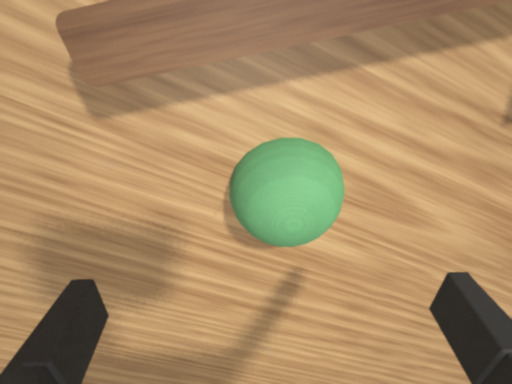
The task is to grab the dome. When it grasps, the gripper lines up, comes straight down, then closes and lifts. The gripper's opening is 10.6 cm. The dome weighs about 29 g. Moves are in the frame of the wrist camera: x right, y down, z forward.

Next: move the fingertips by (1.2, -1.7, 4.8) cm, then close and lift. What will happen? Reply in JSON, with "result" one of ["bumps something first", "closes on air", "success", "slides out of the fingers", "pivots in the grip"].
{"result": "slides out of the fingers"}
